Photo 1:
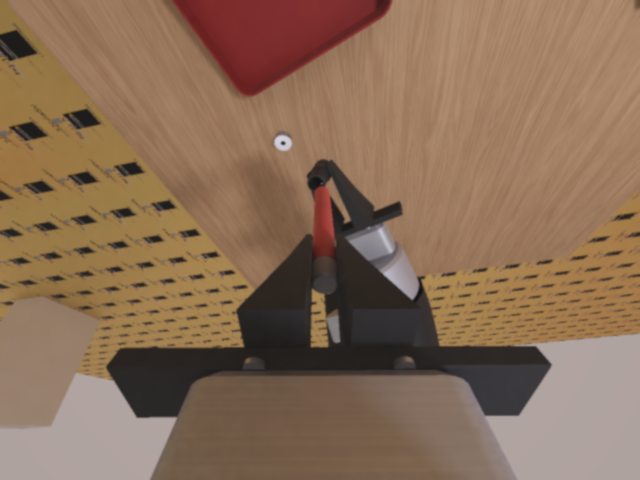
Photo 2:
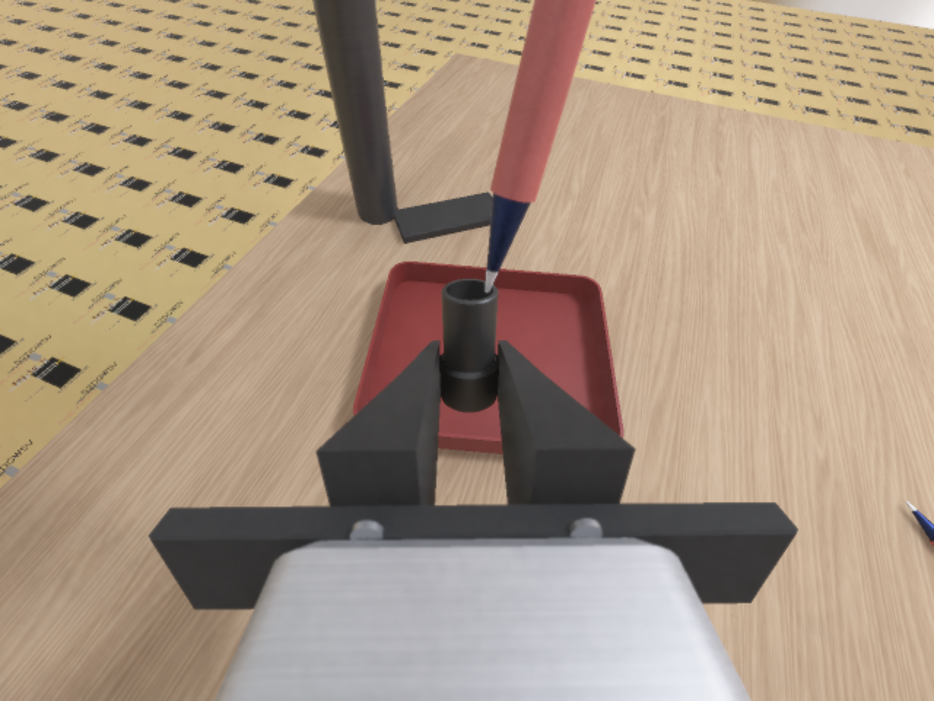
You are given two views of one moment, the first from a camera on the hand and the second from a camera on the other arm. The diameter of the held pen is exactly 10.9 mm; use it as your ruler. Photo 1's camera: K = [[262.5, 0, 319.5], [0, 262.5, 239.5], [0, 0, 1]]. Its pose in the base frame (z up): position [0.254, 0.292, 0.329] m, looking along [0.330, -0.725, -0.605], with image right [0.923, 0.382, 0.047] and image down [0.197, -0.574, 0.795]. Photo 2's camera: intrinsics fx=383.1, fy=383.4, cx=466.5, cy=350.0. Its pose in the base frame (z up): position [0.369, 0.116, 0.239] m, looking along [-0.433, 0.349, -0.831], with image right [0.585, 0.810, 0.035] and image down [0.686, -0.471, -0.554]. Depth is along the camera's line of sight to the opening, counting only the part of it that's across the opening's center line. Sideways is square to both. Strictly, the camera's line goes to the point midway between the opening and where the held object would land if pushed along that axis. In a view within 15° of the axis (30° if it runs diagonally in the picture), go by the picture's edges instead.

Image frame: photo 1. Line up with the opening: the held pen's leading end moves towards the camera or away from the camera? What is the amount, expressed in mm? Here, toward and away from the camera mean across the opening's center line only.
Away, 2.7 mm
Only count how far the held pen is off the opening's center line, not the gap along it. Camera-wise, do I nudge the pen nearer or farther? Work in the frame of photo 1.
farther
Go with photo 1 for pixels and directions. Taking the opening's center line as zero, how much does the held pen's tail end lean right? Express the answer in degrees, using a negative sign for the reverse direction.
+7
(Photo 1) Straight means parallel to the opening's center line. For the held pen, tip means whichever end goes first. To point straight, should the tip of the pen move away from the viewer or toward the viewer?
toward
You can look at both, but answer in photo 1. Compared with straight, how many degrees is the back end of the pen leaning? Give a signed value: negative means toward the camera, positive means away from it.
-10°
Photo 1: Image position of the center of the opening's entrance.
(316, 184)
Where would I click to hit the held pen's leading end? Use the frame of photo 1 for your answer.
(321, 183)
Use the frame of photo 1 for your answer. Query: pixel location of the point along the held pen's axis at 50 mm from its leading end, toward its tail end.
(322, 206)
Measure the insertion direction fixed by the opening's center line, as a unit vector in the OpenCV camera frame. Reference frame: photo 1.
[0.18, -0.56, 0.81]
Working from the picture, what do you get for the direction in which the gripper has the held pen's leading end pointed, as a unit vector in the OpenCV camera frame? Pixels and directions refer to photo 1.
[0.00, -0.48, 0.87]
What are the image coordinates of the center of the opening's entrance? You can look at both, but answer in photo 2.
(469, 289)
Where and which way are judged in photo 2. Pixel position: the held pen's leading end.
(486, 291)
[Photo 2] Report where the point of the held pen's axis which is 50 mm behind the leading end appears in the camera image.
(547, 64)
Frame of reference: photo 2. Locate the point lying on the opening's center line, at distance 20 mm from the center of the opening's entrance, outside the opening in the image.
(470, 214)
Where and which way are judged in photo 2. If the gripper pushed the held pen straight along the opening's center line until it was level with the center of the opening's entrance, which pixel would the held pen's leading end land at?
(486, 292)
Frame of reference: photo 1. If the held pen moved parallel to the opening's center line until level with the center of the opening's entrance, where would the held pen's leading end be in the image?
(321, 183)
